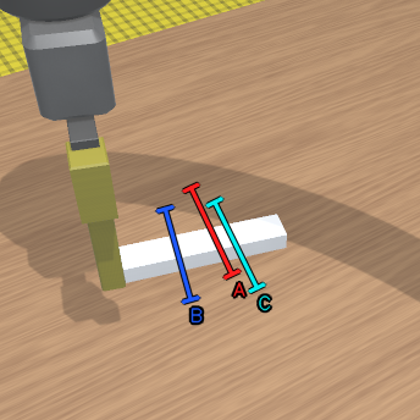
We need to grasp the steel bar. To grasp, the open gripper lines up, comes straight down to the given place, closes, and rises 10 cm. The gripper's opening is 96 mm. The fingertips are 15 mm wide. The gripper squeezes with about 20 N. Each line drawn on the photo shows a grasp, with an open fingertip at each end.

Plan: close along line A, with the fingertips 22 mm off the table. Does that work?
No.
